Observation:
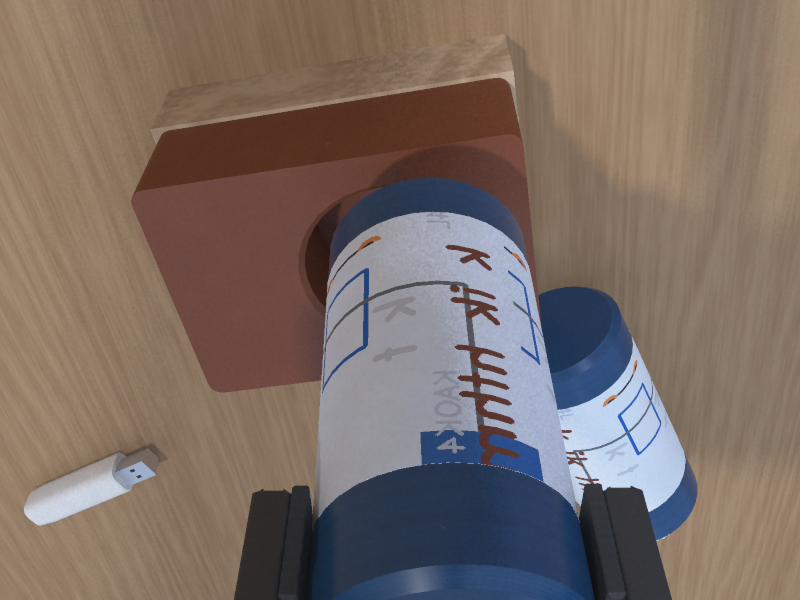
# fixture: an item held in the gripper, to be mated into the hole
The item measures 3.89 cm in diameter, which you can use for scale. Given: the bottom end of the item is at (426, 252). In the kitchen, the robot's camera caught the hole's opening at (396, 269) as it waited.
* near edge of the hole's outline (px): (395, 190)
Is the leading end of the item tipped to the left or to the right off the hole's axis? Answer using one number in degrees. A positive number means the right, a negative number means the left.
-1
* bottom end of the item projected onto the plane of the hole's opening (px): (425, 206)
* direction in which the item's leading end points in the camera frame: [-0.02, -0.67, 0.74]
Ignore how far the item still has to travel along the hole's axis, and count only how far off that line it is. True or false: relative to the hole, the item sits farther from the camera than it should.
False
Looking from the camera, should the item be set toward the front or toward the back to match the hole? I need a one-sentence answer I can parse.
It should be set toward the back.
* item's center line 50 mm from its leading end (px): (439, 452)
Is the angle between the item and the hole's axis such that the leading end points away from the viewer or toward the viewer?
toward
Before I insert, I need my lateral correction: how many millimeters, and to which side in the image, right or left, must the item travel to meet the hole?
6.5 mm, left
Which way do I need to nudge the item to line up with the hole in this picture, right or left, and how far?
Left, 6.5 mm
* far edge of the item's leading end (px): (426, 315)
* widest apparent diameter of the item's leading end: 173 px
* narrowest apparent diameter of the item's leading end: 134 px
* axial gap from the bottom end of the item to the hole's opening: 17.3 mm
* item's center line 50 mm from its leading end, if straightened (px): (432, 436)
